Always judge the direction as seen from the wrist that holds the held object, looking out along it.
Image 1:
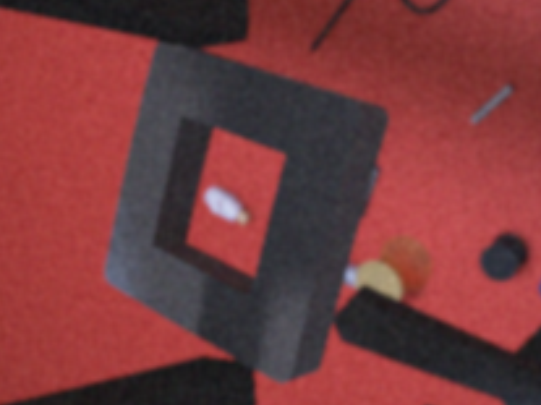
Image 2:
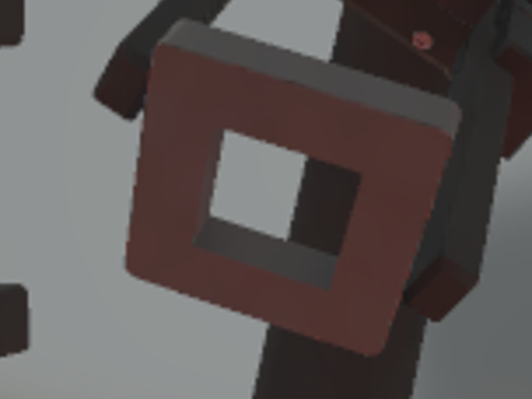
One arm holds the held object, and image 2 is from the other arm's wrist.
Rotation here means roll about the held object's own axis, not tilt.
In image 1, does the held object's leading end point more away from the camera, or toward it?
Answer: away
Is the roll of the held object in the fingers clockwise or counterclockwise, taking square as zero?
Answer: clockwise
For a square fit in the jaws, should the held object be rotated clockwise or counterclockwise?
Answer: counterclockwise
